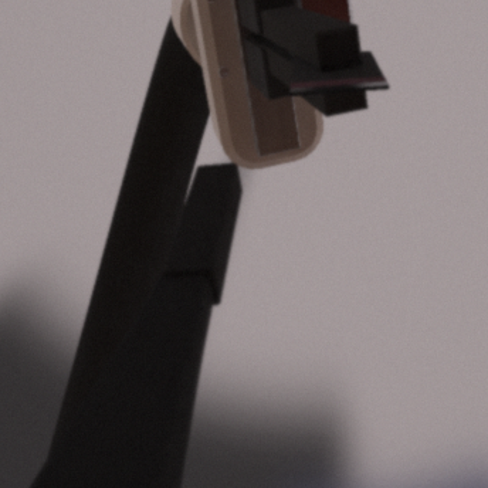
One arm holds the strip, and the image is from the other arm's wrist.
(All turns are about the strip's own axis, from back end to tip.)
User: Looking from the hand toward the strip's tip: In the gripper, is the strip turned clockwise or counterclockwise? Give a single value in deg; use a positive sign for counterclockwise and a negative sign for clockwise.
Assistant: 4
